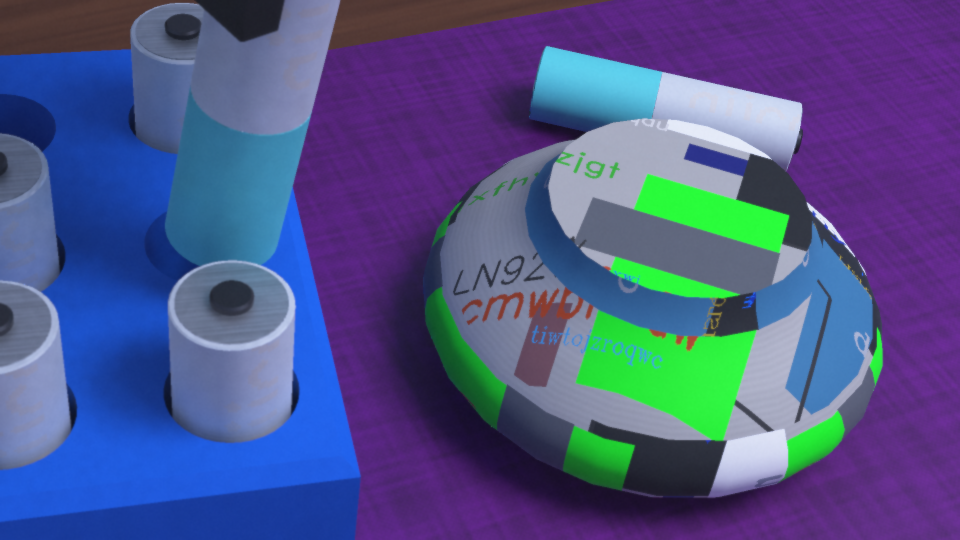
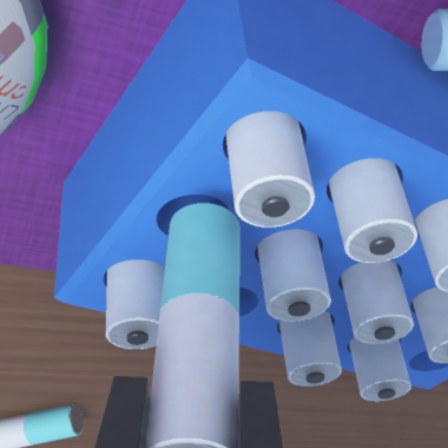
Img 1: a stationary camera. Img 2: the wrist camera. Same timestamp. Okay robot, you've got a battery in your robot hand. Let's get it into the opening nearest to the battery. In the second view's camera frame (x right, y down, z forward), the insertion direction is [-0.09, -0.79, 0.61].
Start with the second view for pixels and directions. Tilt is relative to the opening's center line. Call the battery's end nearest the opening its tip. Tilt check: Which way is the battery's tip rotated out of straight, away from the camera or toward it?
The tip is rotated 7° away from the camera.

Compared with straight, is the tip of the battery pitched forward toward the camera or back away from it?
The tip is pitched back away from the camera.

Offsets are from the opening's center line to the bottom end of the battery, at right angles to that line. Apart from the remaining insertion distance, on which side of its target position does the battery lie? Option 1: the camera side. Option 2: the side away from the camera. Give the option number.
1

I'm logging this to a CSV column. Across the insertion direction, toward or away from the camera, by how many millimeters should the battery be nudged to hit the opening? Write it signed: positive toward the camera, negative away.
-6

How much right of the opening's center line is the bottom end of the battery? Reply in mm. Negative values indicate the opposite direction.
2

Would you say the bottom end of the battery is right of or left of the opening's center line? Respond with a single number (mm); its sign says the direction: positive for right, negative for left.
2
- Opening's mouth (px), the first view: [206, 242]
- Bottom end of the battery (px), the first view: [221, 233]
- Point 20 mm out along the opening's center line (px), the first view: [204, 124]
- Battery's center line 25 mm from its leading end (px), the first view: [255, 80]
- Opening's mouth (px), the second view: [193, 218]
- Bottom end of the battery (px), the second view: [205, 227]
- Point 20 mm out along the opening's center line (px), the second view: [199, 297]
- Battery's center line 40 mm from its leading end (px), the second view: [194, 403]
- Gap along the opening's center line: 7 mm
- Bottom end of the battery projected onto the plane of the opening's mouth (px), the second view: [202, 201]
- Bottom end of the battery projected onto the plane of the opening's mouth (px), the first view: [221, 271]
